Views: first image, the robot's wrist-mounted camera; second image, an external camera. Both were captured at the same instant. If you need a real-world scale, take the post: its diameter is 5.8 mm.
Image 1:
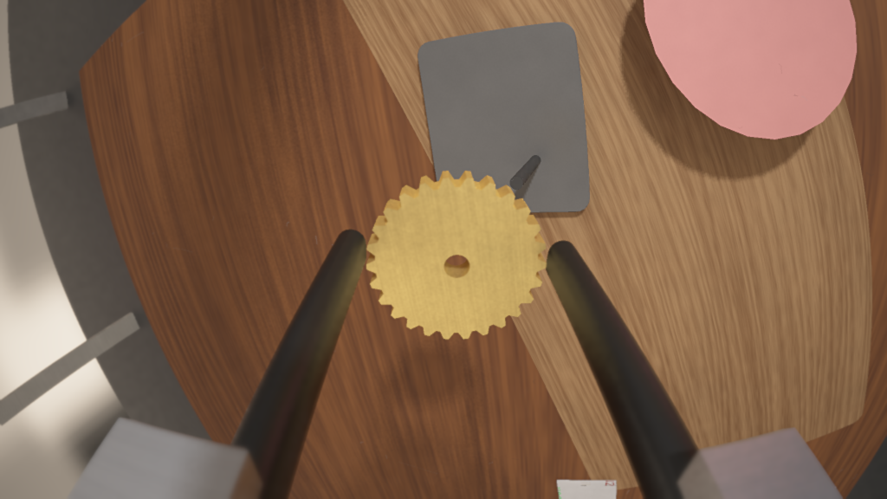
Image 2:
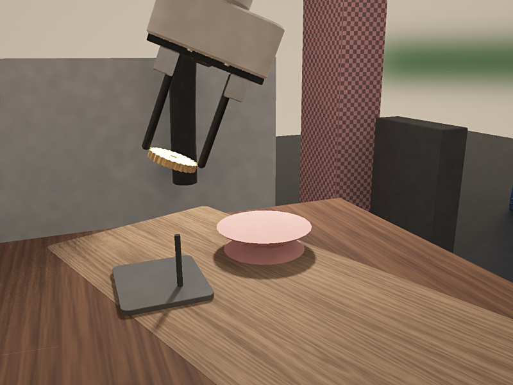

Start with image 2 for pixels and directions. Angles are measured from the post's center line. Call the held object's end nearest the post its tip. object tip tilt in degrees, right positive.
-21
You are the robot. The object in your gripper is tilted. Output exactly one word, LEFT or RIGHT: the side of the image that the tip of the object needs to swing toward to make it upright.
RIGHT
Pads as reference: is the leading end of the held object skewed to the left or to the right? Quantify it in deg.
Unclear from this view: probably between 27° left and 4° right. A closer look or another angle would help.
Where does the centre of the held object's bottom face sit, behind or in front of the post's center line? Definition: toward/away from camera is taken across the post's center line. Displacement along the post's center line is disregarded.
in front
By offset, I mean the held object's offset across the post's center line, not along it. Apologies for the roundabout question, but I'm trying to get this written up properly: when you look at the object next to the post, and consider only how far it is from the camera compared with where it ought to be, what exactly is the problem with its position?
It's too close to the camera
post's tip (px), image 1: [516, 183]
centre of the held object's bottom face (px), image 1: [456, 254]
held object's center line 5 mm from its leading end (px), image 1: [456, 262]
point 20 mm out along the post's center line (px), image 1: [505, 195]
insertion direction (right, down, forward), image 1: [0.36, -0.38, 0.85]
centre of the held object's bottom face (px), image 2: [171, 163]
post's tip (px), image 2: [177, 235]
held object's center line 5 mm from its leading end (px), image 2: [173, 158]
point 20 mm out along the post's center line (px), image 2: [176, 215]
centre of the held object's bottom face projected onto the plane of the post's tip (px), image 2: [175, 236]
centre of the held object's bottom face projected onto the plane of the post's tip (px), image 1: [512, 188]
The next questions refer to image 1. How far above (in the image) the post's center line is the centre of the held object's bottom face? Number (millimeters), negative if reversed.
-2.4
